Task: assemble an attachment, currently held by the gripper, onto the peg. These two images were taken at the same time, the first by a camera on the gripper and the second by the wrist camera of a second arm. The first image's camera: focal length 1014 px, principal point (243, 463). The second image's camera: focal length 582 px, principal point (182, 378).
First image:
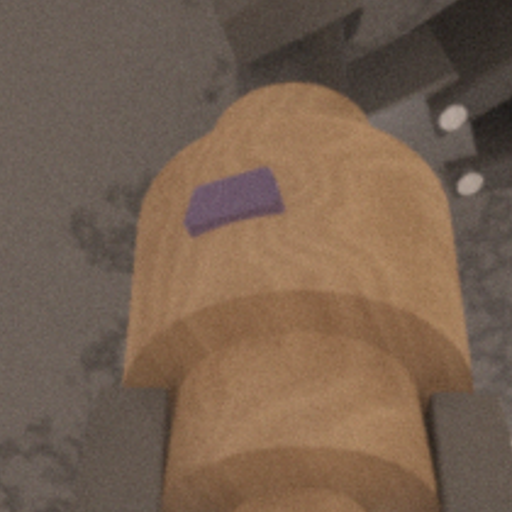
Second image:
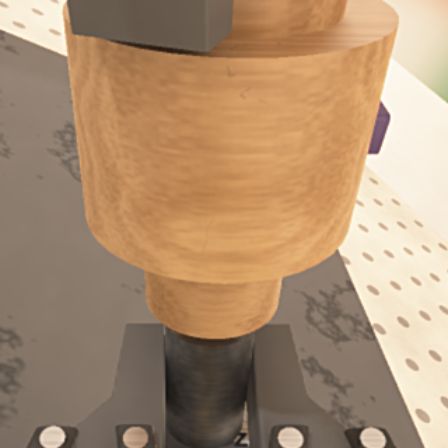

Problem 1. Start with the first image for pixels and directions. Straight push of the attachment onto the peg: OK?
Yes. It's lined up and straight, so slide it straight on.
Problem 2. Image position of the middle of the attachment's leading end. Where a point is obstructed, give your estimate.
(291, 152)
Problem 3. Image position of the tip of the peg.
(291, 131)
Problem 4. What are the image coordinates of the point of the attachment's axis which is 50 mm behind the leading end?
(296, 420)
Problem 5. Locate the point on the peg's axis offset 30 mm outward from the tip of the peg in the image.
(294, 274)
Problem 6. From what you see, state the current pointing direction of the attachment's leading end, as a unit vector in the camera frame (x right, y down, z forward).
[0.01, -0.84, 0.54]
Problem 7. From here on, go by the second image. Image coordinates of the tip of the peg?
(210, 316)
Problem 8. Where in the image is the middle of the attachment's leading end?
(211, 296)
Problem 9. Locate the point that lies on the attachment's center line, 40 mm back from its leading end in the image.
(225, 72)
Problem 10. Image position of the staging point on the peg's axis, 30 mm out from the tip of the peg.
(219, 171)
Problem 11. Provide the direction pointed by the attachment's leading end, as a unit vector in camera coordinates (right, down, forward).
[-0.01, 0.71, 0.71]
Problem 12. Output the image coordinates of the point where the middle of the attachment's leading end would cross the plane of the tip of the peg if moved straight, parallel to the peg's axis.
(210, 316)
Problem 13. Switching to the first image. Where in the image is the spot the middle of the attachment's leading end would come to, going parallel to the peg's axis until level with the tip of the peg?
(291, 131)
